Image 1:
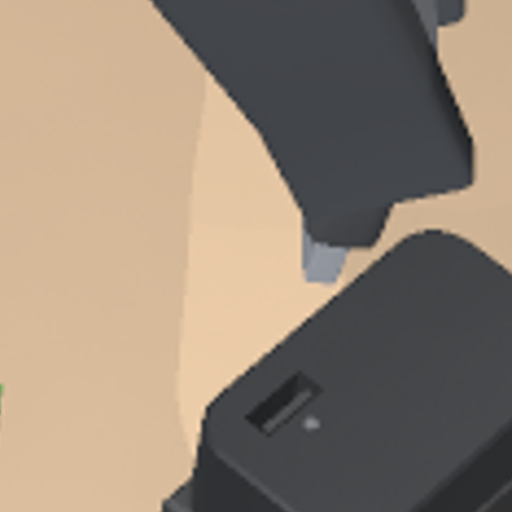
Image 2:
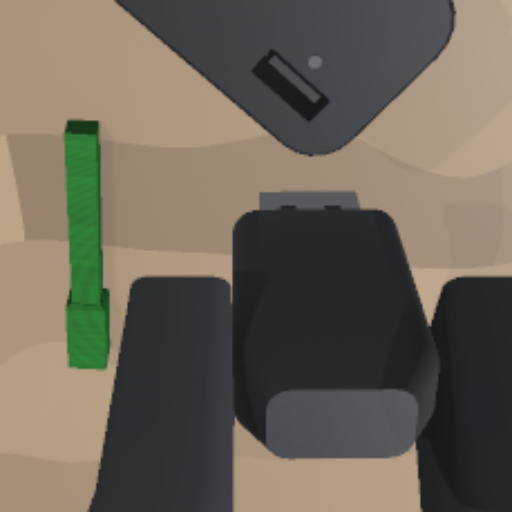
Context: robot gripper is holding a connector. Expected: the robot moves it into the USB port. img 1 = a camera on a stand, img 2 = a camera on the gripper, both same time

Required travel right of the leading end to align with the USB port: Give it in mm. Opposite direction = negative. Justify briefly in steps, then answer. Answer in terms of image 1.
Leading end at [318, 248], USB port at [284, 403]
Gap along the axis ≈ 36.9 mm
Pushed straight in, it lands at [285, 408]
Its miss has a component of 2.0 px right
Scale that way ≈ 6.96 px/mm
Offset = 2.0 / 6.96 = 0.3 mm
So: -0.3

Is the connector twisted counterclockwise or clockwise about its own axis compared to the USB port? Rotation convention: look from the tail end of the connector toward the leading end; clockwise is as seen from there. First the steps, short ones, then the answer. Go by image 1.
Across its leading end, its midline runs from [302, 246] to [334, 251]
Matched to the USB port, that would run from [306, 238] to [330, 259]
So it's rolled about 42° counterclockwise
So: counterclockwise

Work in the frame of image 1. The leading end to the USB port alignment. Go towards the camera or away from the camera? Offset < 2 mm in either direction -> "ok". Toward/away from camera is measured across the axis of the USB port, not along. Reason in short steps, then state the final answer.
Image 1: leading end at [318, 248], USB port at [284, 403]
Image 2: leading end at [307, 208], USB port at [291, 86]
Let g be the gap along the axis, d the offset away from image 1's camera, and s the offset to the right in image 1
s ≈ 0.3 mm
In image 1 it looks 21.4 mm out along the axis: 0.6 g + 0.8 d = 21.4
In image 2 it looks 0.9 mm across the axis (right is positive): -0.96 d + 0.27 s = 0.9
Solving: g = 36.8 mm, d = -0.9 mm
So: ok

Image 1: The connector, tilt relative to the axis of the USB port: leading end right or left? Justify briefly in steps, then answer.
Leading end at [318, 248]
10 mm back along its center line: [336, 204]
If it were straight, that would be at [328, 202]
The difference has a component of 8.7 px right
At about 7.49 px/mm, that's 8.7 / 7.49 = 1.2 mm
Its tail end leans asin(1.2 / 10) = 7° that way, so its leading end points left
So: left

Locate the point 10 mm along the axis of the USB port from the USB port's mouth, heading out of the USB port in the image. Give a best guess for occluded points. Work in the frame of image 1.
[292, 362]

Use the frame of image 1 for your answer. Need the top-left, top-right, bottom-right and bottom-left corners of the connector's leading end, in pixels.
[301, 211], [333, 216], [335, 286], [302, 282]

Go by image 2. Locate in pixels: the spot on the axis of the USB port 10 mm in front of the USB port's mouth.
[293, 114]

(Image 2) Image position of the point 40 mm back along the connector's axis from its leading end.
[334, 379]

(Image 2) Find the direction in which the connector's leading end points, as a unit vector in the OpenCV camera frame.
[-0.02, -0.57, 0.82]

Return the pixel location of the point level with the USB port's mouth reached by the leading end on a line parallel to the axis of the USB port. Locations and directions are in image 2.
[297, 85]
